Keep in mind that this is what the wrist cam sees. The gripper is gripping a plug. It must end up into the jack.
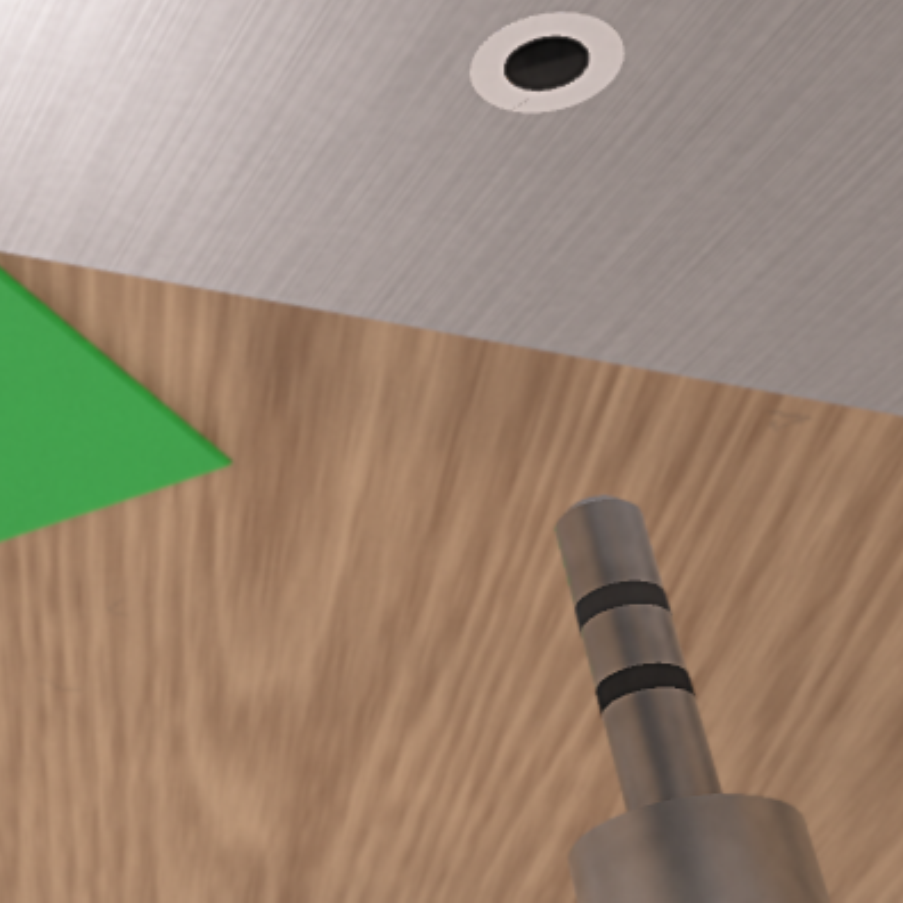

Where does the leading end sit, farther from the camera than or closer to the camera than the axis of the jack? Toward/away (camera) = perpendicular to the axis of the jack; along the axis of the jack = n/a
farther
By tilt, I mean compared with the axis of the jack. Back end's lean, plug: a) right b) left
a
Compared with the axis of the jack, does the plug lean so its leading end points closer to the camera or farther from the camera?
farther
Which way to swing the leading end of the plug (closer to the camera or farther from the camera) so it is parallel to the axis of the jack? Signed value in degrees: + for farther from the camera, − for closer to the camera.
-2
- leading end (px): (595, 511)
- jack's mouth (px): (546, 63)
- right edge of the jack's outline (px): (589, 54)
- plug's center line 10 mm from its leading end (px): (657, 741)
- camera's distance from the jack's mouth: 9.8 cm
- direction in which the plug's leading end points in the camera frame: [-0.05, -0.77, 0.63]
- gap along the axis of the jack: 22 mm
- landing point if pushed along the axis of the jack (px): (516, 92)
